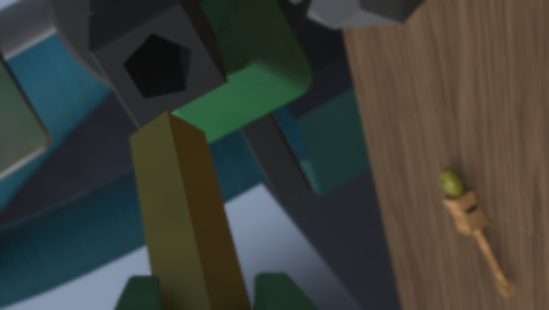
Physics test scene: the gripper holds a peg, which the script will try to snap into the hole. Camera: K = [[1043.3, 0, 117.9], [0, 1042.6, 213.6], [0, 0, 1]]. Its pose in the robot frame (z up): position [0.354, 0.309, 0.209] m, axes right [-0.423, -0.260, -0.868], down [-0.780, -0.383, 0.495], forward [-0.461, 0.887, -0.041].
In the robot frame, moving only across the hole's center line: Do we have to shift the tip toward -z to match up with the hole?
yes
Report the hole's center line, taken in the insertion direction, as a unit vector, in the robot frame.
[0.00, 0.96, -0.27]
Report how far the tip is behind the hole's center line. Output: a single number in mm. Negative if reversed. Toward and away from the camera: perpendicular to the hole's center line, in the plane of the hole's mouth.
3
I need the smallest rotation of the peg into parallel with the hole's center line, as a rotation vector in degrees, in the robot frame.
[0, 2, 7]
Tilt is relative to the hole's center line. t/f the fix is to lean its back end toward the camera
true
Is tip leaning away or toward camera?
toward
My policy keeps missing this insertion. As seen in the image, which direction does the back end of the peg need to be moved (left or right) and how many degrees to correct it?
Left, 2 degrees
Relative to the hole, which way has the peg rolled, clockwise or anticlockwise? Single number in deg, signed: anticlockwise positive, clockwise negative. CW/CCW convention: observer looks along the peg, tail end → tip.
-10
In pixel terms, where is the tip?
[166, 144]
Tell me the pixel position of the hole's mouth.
[159, 67]
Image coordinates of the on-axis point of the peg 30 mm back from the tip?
[199, 301]
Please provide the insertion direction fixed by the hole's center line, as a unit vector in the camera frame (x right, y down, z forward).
[-0.02, -0.50, 0.87]
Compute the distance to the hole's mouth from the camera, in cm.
14.7 cm
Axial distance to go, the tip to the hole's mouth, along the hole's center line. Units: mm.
18 mm
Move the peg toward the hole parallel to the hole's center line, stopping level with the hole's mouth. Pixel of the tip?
[159, 88]
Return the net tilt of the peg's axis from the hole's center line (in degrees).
7 deg
